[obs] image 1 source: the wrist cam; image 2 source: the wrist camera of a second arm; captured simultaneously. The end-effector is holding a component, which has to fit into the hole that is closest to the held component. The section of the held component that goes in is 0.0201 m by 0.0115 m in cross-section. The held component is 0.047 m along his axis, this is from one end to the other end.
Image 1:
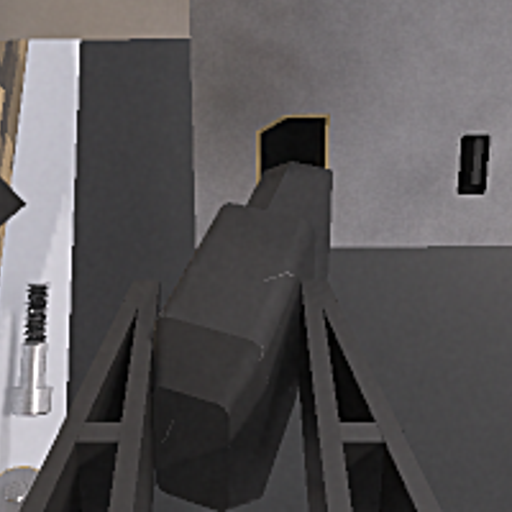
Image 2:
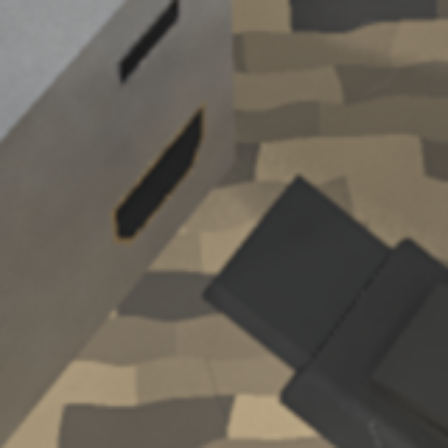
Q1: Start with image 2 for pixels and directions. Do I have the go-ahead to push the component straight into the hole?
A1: No. Tilt the component's back end 8° toward the top of the picture and 18° to the near side, pivoting on its leading end. Move the component 1 mm toward the top of the picture. Then push it straight in.
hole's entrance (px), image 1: (292, 166)
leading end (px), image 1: (297, 213)
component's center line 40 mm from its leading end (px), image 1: (210, 406)
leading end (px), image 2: (244, 239)
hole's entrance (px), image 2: (160, 181)
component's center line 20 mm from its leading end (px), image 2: (360, 332)
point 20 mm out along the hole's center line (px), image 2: (281, 251)
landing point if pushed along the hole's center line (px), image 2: (155, 187)
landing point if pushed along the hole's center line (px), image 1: (291, 160)
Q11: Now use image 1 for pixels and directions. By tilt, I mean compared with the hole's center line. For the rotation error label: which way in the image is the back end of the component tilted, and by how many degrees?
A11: Left, 20°
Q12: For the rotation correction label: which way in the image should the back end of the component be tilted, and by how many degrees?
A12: Right, 20°
